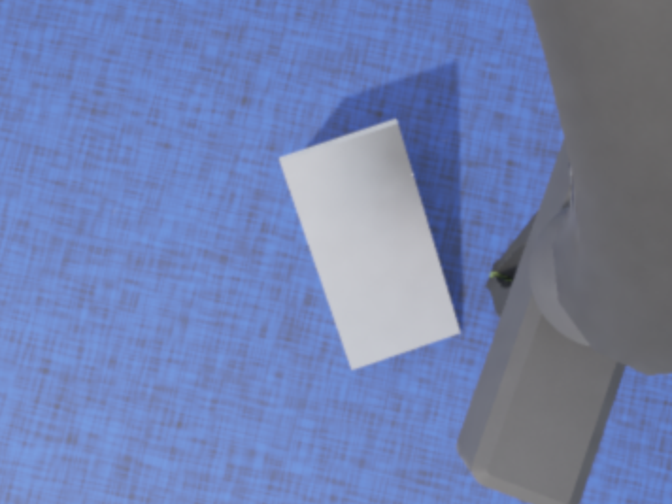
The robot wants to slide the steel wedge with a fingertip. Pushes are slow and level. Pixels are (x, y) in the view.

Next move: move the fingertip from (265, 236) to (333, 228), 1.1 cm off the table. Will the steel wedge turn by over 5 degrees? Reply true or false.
false

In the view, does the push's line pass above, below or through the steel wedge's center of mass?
Through it

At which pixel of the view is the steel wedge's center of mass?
(362, 220)

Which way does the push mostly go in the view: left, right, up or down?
right
